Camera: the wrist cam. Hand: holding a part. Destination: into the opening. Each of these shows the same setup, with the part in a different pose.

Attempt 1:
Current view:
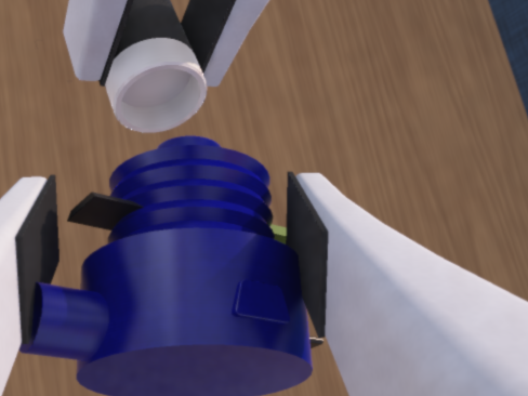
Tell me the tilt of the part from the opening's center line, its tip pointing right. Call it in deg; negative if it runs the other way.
17
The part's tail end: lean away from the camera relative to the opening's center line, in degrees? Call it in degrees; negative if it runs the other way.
8
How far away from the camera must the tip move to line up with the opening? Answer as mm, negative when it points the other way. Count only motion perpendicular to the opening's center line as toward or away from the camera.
5.3
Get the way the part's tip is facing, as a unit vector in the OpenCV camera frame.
[-0.03, -0.88, 0.48]

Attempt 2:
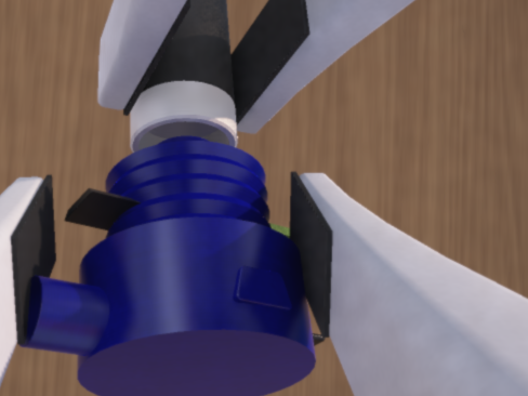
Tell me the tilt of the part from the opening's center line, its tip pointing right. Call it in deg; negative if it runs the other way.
-1
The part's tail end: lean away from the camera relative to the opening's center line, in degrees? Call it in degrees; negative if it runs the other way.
-2
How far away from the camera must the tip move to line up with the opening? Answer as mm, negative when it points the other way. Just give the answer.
0.0
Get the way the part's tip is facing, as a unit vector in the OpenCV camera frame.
[-0.06, -0.84, 0.53]

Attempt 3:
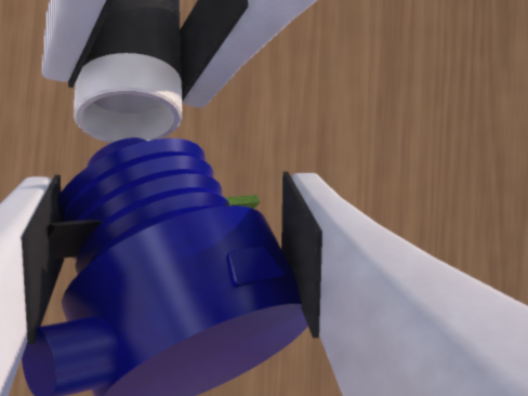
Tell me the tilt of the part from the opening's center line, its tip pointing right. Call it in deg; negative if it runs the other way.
-22
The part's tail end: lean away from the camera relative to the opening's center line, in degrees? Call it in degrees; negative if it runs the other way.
-3
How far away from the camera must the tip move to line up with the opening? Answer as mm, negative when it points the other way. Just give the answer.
-1.9
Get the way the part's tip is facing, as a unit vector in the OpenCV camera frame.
[-0.40, -0.80, 0.45]

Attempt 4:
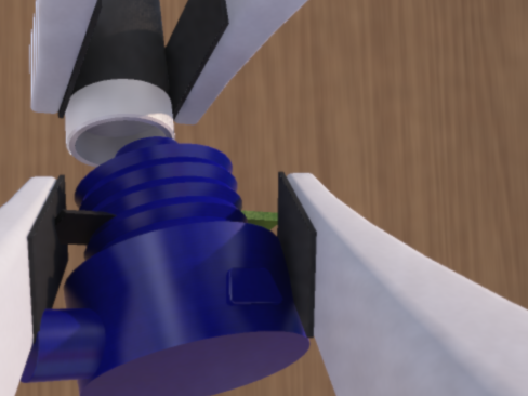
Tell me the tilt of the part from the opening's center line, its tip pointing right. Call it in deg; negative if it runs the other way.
-6
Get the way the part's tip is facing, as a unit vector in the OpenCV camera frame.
[-0.22, -0.86, 0.46]

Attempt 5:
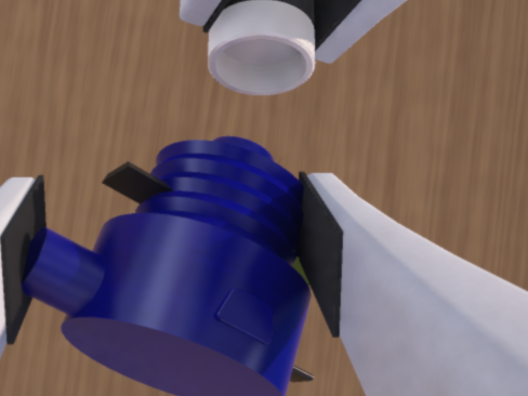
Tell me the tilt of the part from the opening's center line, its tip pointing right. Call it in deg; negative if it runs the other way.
15
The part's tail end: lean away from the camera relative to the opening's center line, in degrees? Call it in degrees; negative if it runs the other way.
-1
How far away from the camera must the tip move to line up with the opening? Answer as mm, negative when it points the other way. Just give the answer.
-5.4
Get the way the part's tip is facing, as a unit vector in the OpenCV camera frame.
[0.30, -0.83, 0.46]

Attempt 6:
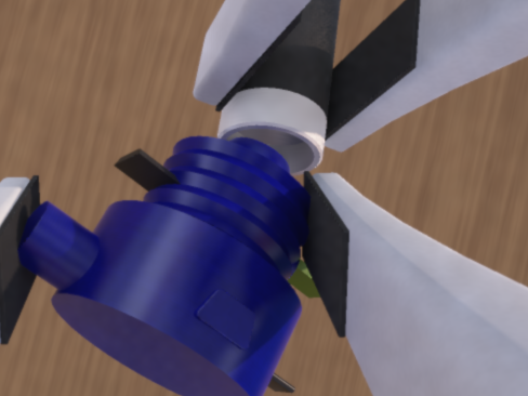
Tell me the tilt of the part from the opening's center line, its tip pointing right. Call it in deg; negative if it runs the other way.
17
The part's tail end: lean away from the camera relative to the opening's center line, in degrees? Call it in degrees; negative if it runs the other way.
0
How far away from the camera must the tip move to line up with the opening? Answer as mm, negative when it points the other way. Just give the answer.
1.5
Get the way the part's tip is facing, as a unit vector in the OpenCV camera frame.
[0.46, -0.78, 0.42]

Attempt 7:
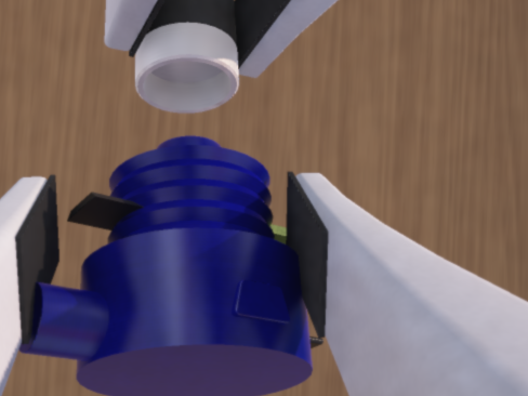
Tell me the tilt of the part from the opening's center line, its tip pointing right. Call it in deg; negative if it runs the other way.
0
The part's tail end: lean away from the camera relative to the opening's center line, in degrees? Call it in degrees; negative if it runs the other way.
0
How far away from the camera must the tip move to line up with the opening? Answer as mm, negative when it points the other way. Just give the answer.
0.0
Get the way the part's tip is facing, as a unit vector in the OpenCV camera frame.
[-0.03, -0.88, 0.48]
